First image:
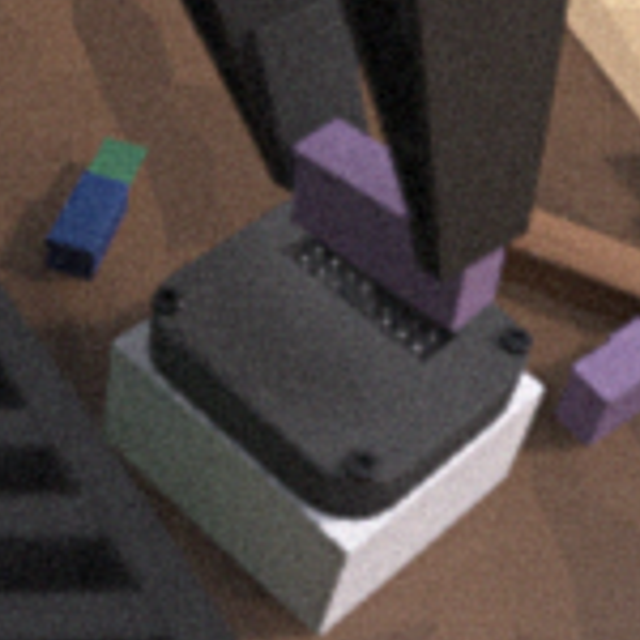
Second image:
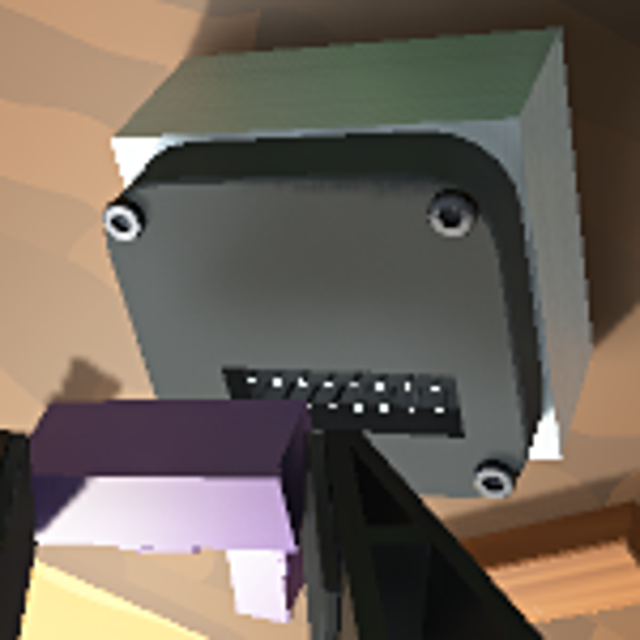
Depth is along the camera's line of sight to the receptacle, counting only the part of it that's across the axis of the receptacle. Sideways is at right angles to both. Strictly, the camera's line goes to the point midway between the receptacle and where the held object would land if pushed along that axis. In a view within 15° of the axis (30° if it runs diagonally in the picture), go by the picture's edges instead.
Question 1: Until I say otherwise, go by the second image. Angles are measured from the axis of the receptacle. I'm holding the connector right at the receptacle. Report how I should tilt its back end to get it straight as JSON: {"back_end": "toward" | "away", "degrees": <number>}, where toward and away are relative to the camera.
{"back_end": "away", "degrees": 4}
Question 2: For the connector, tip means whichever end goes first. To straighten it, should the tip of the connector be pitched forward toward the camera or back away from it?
The tip should be pitched forward toward the camera.
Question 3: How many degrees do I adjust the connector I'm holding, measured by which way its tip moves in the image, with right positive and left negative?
4°
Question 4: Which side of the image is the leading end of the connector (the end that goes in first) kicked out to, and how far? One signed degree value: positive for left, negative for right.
4°
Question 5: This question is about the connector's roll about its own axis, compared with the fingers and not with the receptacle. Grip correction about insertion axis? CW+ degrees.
+14°
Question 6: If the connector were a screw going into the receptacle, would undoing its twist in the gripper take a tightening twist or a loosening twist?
It would take a tightening twist of 14 degrees.
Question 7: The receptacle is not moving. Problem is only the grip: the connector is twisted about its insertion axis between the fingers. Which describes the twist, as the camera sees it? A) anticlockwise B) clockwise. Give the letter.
A
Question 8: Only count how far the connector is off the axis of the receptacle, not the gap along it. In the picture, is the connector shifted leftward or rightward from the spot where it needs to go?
It's shifted leftward.
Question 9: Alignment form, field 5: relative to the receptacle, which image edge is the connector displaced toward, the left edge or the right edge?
Left edge
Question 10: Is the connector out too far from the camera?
No
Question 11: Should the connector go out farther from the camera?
Yes
